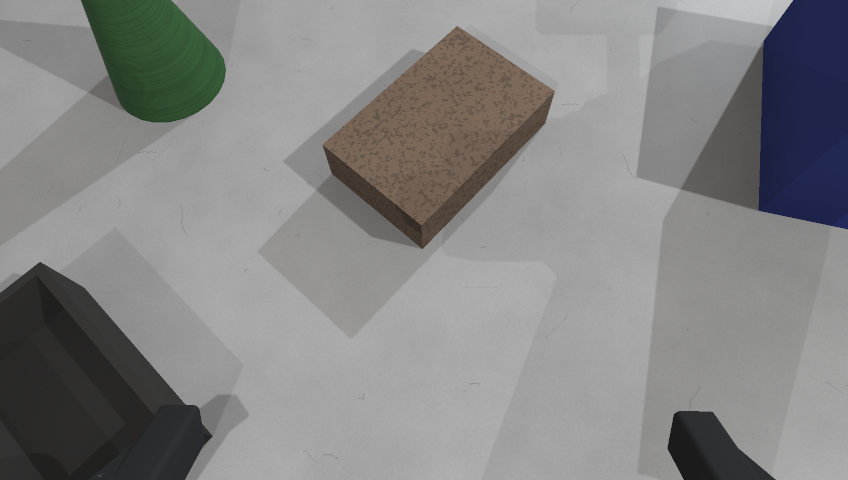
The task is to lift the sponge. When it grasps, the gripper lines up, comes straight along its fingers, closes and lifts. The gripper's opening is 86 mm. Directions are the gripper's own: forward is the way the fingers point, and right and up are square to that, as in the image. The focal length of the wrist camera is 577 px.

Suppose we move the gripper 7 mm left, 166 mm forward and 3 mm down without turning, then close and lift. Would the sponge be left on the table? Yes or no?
Yes

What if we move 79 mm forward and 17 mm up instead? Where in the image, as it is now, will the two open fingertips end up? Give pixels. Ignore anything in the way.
(293, 207) and (579, 208)

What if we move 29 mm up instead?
(178, 281) and (696, 285)
